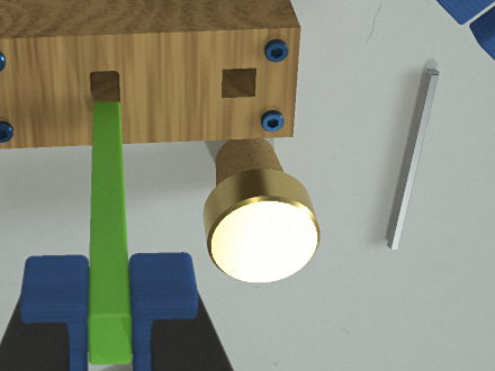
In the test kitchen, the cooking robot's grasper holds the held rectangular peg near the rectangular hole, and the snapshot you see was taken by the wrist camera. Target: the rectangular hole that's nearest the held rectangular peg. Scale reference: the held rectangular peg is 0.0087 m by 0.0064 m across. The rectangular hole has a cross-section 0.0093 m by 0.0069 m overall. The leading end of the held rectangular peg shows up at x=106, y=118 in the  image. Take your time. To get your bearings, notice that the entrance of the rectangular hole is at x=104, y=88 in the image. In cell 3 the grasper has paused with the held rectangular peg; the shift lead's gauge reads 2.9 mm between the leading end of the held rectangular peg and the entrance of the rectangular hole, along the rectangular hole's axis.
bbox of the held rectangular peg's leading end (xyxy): [92, 100, 120, 135]
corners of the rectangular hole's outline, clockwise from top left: x=89, y=72, x=118, y=71, x=120, y=104, x=91, y=105
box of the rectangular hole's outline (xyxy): [89, 71, 120, 105]
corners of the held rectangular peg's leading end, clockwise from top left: x=92, y=101, x=120, y=100, x=120, y=135, x=93, y=135
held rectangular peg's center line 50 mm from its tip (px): x=108, y=223
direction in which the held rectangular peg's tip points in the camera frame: [-0.05, -0.30, 0.95]
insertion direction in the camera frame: [-0.04, -0.49, 0.87]
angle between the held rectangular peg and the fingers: 0°
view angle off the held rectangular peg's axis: 23°
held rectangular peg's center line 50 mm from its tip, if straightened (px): x=108, y=270
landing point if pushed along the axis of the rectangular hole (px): x=106, y=111

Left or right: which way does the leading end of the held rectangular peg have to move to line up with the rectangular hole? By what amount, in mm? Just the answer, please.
left, 0.4 mm

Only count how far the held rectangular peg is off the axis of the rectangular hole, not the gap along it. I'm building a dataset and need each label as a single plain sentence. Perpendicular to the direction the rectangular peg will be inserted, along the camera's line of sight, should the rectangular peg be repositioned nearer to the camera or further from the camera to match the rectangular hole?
It should be repositioned nearer to the camera.

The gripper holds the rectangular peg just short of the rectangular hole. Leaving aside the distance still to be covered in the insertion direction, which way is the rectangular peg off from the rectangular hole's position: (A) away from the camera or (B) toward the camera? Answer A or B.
A

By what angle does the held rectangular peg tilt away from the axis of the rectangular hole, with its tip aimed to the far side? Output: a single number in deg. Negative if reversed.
12

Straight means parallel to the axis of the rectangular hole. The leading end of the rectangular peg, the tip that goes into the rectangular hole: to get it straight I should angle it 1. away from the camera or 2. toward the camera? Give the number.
2
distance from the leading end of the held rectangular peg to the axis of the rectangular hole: 6.5 mm
